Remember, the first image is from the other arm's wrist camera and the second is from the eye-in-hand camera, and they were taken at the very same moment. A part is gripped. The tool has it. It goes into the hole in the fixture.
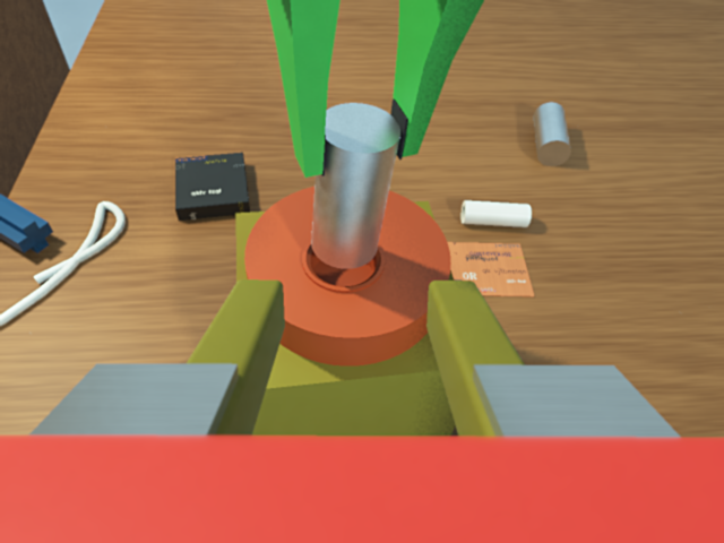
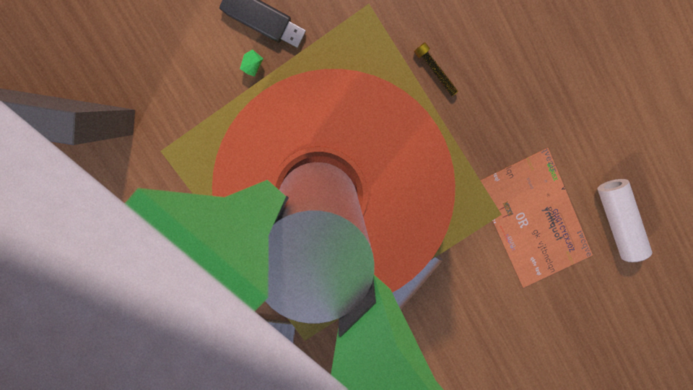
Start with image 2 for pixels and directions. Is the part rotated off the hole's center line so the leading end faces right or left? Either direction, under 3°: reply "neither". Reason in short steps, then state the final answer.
Leading end at (317, 201)
50 mm back along its center line: (315, 251)
If it were straight, that would be at (310, 241)
The difference has a component of 4.8 px right
At about 3.76 px/mm, that's 4.8 / 3.76 = 1.3 mm
Its back end leans asin(1.3 / 50) = 1° that way, so its leading end points left
Final answer: neither

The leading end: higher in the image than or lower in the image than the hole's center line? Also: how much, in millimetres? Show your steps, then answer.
Leading end at (317, 201), hole at (319, 195)
Gap along the axis ≈ 9.8 mm
Pushed straight in, it lands at (318, 195)
Its miss has a component of 0.3 px toward the bottom of the picture
Scale that way ≈ 2.5 px/mm
Offset = 0.3 / 2.5 = 0.1 mm
Final answer: lower, 0.1 mm

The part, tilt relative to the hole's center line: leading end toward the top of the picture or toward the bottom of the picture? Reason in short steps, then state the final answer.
Leading end at (317, 201)
50 mm back along its center line: (315, 251)
If it were straight, that would be at (310, 241)
The difference has a component of 9.6 px toward the bottom of the picture
At about 3.6 px/mm, that's 9.6 / 3.6 = 2.7 mm
Its back end leans asin(2.7 / 50) = 3° that way, so its leading end points toward the top of the picture
Final answer: up
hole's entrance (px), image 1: (343, 257)
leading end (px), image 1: (344, 243)
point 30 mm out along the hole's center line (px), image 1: (345, 210)
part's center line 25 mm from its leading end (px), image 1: (349, 202)
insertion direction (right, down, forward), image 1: [-0.05, 0.63, 0.78]
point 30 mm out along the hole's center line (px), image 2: (315, 214)
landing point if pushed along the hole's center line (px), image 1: (343, 257)
